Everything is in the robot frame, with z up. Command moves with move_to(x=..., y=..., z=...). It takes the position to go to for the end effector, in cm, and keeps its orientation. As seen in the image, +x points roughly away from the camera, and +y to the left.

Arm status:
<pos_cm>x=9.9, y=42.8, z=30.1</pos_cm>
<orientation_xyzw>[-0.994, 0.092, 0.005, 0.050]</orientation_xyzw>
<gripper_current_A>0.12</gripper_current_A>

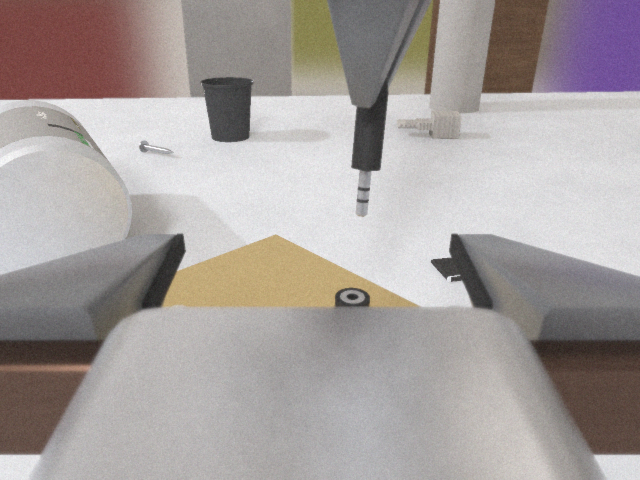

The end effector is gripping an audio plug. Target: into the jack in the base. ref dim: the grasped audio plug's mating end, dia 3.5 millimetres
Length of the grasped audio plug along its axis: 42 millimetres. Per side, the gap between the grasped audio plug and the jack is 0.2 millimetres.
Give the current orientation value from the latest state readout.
[-0.994, 0.092, 0.005, 0.050]
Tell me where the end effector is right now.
x=9.9, y=42.8, z=30.1
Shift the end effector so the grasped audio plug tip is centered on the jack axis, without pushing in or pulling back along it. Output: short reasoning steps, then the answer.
Now at x=9.9, y=42.8, z=30.1
Move by x=0.0, y=0.1, z=0.0
x: 9.9 + 0.0 = 9.9
y: 42.8 + 0.1 = 42.9
z: 30.1 + 0.0 = 30.1
Final answer: move_to(x=9.9, y=42.9, z=30.1)
